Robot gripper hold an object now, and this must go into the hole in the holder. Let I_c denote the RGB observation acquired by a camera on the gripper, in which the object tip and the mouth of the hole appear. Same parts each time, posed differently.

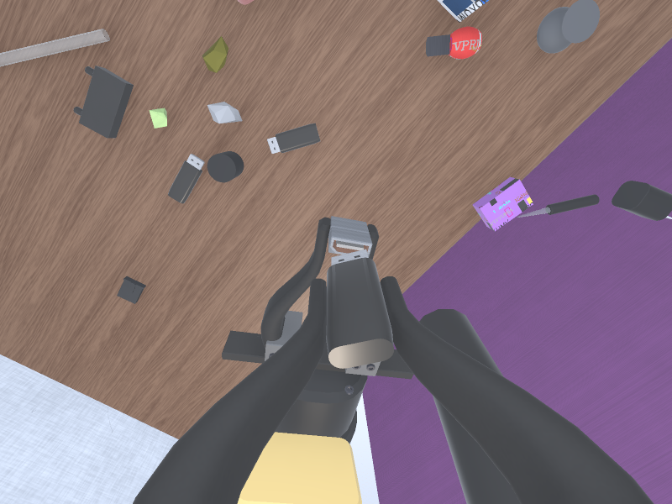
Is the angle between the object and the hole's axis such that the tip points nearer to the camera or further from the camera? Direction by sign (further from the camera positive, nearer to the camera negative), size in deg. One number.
-1
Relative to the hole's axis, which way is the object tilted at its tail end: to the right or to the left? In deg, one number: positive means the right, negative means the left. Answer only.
0
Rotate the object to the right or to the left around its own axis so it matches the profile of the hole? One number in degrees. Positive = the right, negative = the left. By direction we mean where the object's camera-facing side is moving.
26
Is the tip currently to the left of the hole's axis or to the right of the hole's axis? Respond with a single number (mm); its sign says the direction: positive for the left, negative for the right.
1

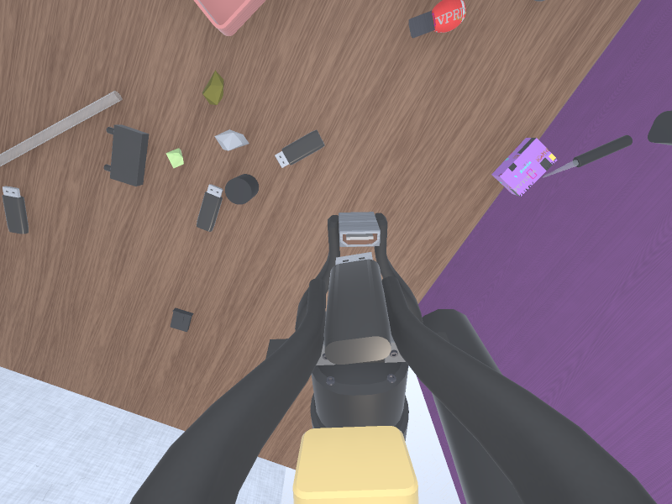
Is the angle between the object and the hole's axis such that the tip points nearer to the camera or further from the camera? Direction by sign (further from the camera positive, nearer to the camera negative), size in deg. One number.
0
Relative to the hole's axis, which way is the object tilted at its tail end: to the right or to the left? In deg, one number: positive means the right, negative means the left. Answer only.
-3
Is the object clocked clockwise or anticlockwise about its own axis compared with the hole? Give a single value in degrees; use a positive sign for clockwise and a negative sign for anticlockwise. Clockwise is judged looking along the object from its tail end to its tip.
-10
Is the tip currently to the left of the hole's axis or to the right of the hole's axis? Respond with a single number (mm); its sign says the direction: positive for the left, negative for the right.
3

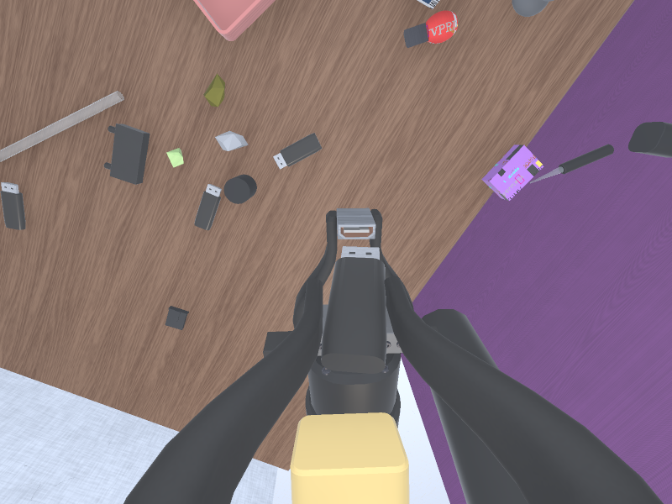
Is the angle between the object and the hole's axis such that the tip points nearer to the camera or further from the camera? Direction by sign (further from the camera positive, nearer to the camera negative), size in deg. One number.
-10
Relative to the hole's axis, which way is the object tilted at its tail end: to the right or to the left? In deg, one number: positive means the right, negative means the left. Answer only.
-10
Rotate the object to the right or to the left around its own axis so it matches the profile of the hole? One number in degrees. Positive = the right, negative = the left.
1
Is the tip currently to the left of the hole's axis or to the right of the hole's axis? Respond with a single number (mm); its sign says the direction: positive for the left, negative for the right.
0

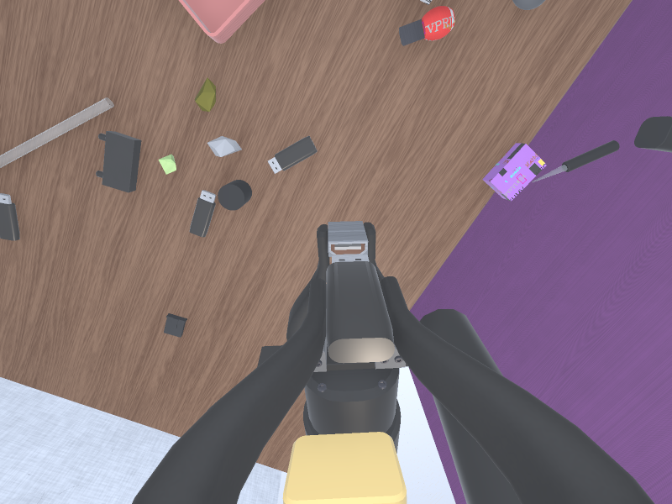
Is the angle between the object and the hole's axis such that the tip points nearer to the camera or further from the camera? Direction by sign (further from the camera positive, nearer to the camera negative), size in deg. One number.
0
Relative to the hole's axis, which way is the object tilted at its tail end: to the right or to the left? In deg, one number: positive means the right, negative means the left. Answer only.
0
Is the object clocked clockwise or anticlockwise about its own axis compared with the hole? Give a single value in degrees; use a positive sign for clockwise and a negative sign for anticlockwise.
0
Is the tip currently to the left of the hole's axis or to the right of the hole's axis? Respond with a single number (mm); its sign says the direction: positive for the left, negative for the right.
0

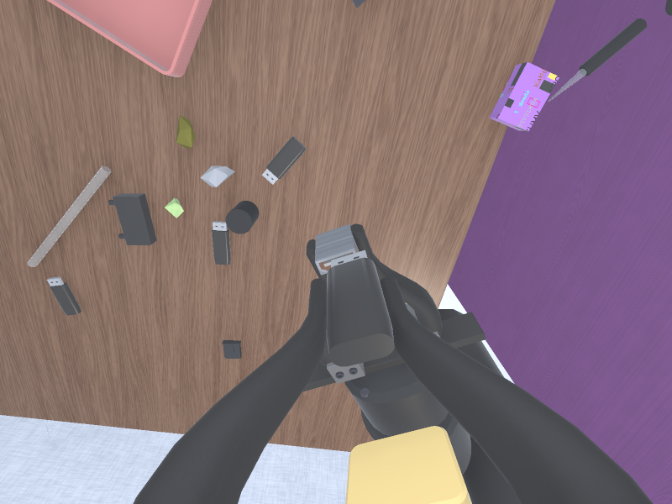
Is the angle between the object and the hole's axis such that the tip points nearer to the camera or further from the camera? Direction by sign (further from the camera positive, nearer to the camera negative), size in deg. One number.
3
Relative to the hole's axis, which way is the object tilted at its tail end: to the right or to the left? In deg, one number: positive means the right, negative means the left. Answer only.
-1
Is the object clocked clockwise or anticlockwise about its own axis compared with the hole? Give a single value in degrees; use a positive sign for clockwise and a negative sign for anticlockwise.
1
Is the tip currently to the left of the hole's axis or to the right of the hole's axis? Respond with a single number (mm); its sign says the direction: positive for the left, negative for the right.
-5
